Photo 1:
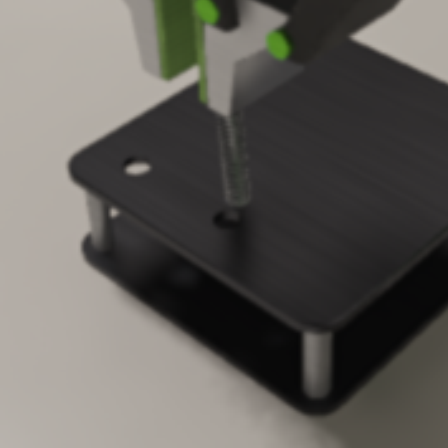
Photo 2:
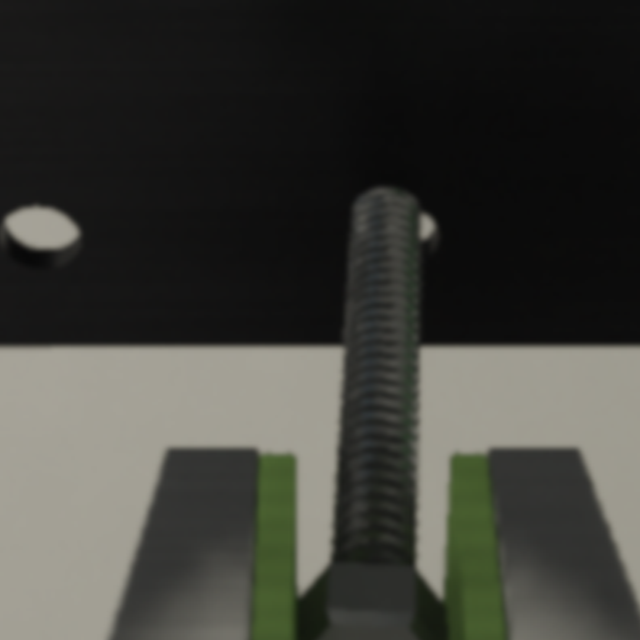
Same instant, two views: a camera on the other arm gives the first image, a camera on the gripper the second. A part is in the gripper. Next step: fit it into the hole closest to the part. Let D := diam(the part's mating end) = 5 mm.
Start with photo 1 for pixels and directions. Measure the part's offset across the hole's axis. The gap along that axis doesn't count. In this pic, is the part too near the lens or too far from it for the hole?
Too far
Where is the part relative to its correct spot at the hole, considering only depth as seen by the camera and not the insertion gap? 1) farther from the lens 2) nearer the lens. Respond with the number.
1
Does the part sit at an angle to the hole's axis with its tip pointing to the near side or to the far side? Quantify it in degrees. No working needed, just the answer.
2.5 degrees to the near side
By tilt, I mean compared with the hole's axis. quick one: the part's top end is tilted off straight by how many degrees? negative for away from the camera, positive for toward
-2.5°
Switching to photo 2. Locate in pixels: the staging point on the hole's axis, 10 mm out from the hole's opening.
(403, 335)
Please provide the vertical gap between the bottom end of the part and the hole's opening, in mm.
2.0
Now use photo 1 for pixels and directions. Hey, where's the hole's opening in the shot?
(227, 219)
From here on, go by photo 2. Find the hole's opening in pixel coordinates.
(397, 238)
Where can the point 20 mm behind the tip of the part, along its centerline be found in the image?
(379, 424)
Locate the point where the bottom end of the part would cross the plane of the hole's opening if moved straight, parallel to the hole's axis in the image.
(386, 194)
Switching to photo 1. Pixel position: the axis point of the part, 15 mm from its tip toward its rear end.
(231, 138)
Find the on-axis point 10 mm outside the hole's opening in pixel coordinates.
(224, 180)
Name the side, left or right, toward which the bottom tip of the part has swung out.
right
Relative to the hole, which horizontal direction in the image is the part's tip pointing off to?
Right
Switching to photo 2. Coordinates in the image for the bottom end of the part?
(387, 212)
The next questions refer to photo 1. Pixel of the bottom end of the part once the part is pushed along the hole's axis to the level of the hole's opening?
(238, 207)
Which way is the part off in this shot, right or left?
It's off to the right.
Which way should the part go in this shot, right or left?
It should go left.
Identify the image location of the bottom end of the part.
(237, 199)
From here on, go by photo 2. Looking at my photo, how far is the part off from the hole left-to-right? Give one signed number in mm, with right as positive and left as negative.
-0.7 mm
